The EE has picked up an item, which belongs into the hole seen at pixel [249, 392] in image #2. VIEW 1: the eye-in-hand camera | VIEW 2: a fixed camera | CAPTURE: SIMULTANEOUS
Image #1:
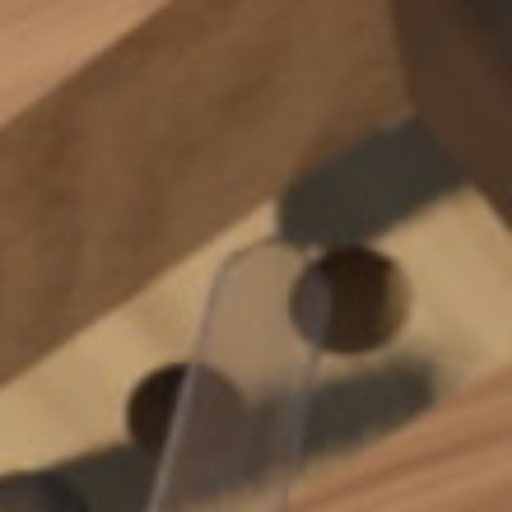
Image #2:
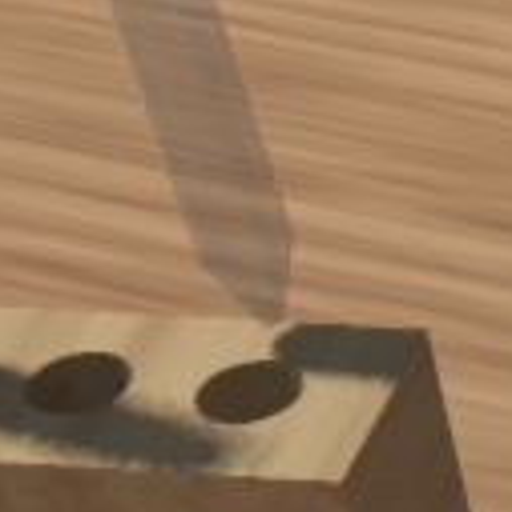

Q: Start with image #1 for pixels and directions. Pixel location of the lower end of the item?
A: (282, 243)
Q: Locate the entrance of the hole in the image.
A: (351, 302)
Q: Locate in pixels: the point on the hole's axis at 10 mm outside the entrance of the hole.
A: (360, 368)
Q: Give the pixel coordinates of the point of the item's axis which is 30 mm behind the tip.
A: (233, 449)
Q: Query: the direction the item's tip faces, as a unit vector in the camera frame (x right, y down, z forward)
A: [0.16, -0.65, 0.74]
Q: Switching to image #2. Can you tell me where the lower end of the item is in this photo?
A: (271, 322)
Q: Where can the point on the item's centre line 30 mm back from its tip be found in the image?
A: (173, 37)
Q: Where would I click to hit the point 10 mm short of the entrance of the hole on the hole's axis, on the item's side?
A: (225, 305)
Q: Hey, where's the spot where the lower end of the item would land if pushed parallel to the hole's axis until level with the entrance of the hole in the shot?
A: (275, 338)
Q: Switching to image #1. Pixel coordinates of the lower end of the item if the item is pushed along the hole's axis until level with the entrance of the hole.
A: (281, 232)
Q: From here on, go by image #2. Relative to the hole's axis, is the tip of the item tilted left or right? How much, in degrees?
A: right, 4 degrees
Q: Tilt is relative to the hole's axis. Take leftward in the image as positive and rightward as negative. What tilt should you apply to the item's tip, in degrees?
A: 4°
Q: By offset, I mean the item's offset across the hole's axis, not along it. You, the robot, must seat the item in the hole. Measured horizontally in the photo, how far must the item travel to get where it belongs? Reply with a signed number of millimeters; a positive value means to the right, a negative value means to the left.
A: -4 mm
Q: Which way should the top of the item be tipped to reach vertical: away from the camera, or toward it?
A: toward
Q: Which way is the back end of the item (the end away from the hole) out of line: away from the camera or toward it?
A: Away from the camera
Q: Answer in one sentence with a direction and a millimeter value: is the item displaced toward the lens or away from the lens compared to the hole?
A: It is displaced 8 mm away from the lens.
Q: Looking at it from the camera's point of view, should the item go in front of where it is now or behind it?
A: front
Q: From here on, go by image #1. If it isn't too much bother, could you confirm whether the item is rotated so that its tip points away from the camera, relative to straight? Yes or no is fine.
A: Yes
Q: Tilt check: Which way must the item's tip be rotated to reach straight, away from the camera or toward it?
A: The tip must be rotated 2° toward the camera.
